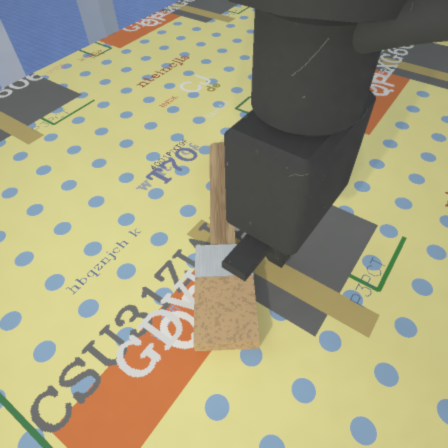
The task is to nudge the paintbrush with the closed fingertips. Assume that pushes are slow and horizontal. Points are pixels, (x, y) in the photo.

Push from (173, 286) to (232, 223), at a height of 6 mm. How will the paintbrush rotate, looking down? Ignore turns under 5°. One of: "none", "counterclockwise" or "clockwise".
none
